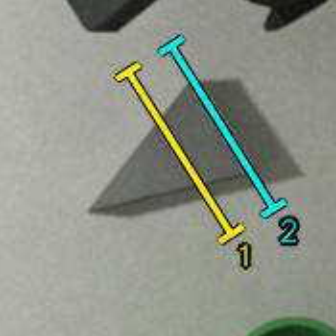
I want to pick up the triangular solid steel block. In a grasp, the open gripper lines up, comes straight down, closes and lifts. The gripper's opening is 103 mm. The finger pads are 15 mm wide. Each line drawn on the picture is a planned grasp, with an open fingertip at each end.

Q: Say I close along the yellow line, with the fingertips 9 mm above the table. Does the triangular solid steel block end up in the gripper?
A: Yes.
